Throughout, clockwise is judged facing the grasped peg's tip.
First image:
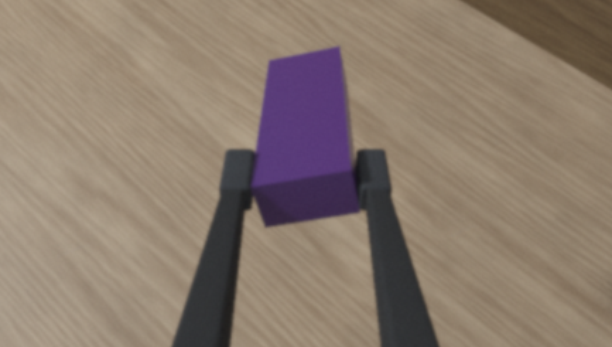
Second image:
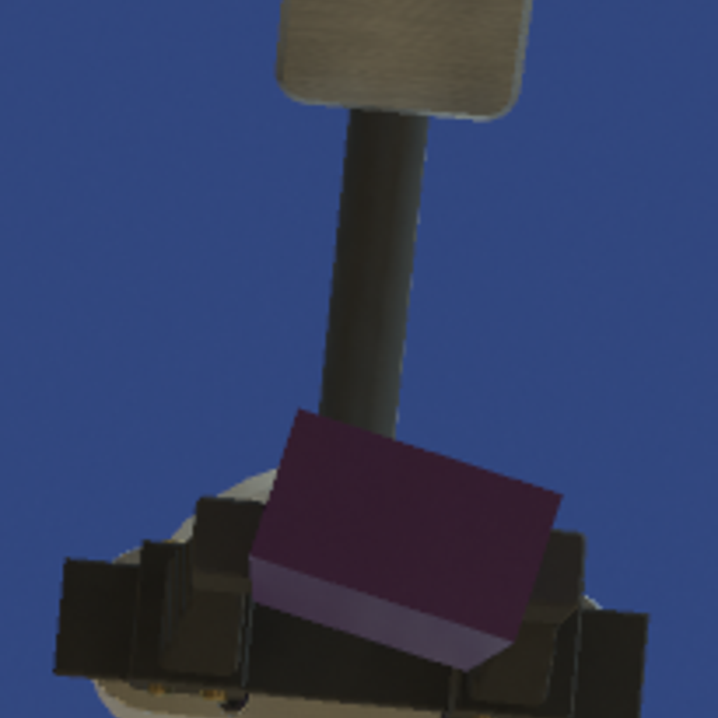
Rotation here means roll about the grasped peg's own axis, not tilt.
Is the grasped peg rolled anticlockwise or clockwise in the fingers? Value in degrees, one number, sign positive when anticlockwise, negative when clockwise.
-13
